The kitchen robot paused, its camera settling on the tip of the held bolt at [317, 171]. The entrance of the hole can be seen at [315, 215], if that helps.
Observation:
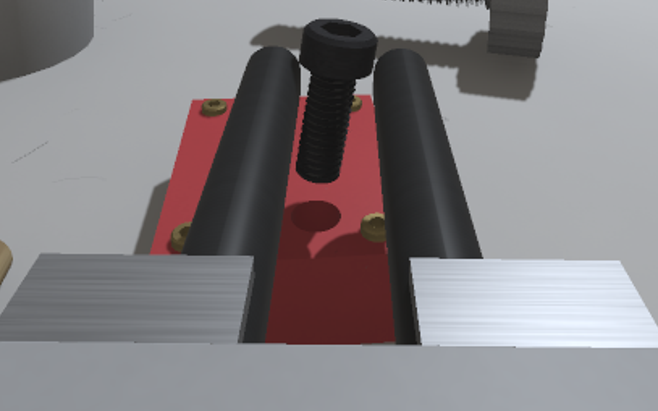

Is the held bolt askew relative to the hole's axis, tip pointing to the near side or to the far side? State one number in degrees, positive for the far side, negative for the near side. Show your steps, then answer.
If it were straight, the held bolt would be seen about 57° from end-on
It's seen about 60° from end-on
Its back end leans 60 - 57 = 3° to the far side, so its tip points to the near side
Answer: -3

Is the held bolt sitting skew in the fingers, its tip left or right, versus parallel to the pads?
Left

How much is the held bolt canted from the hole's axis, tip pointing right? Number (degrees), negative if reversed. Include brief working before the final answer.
Tip at [317, 171]
20 mm back along its center line: [335, 63]
If it were straight, that would be at [318, 63]
The difference has a component of 17.3 px right
At about 6.08 px/mm, that's 17.3 / 6.08 = 2.8 mm
Its back end leans asin(2.8 / 20) = 8° that way, so its tip points left
Answer: -8

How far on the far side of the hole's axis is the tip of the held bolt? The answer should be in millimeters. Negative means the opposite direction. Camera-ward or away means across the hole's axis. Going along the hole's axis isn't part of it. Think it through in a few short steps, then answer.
Tip at [317, 171], hole at [315, 215]
Gap along the axis ≈ 6.1 mm
Pushed straight in, it lands at [317, 202]
Its miss has a component of 12.8 px to the far side
Scale that way ≈ 3.67 px/mm
Offset = 12.8 / 3.67 = 3.5 mm
Answer: 3.5

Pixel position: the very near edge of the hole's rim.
[315, 232]

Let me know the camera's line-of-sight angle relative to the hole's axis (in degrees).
54 deg
